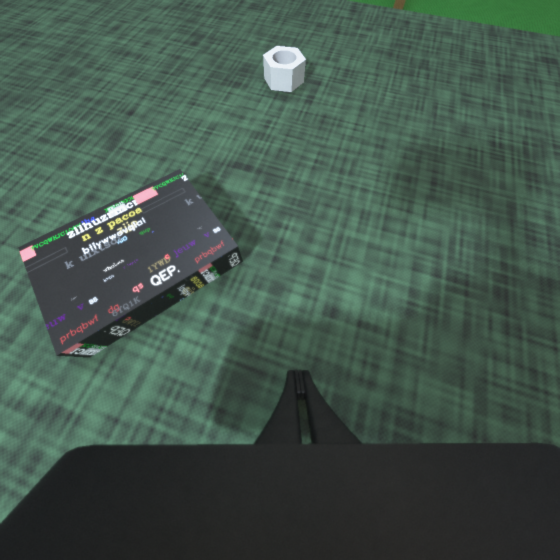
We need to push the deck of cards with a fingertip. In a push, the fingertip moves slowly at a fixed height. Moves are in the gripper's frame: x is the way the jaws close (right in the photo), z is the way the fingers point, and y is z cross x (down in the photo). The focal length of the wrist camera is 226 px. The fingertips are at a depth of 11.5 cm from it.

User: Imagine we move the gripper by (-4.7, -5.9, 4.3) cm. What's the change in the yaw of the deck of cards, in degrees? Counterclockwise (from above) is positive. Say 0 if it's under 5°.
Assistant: 14
